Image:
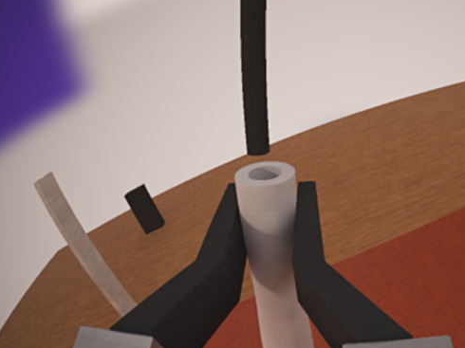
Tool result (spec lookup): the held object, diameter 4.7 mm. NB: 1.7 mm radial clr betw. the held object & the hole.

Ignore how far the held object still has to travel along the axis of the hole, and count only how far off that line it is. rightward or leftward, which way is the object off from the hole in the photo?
leftward

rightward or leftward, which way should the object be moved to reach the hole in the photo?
rightward

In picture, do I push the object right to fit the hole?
Yes

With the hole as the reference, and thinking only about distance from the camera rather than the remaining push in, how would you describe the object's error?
Closer to the camera than the target

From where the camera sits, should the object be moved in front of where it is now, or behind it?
behind

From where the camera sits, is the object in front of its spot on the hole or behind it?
in front
